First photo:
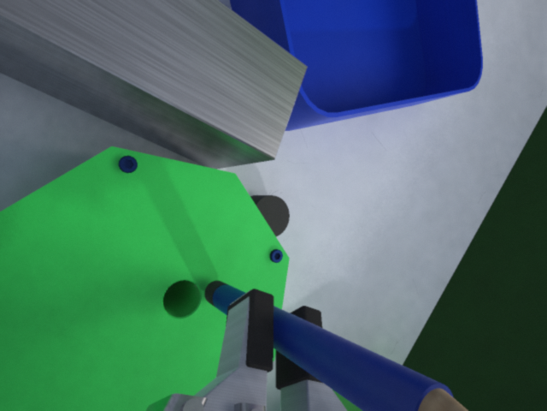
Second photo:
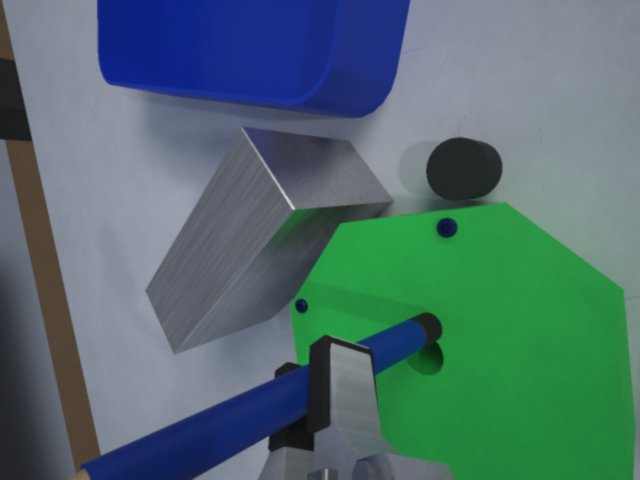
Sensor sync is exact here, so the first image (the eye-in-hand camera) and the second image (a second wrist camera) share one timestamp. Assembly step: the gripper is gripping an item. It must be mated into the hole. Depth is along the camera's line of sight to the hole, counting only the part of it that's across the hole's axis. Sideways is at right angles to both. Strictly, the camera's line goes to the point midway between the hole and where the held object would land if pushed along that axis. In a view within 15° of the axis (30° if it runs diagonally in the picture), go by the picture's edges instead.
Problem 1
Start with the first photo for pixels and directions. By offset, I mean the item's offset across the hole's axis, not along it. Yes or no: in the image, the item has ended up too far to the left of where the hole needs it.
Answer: No

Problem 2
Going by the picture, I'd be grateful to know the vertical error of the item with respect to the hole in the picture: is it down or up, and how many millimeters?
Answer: Up, 2 mm

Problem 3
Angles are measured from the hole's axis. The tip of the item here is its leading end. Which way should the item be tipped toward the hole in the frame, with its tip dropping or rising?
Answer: rising

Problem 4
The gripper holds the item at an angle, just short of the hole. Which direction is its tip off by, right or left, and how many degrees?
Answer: Right, 1.7 degrees

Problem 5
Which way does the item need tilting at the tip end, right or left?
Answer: Left
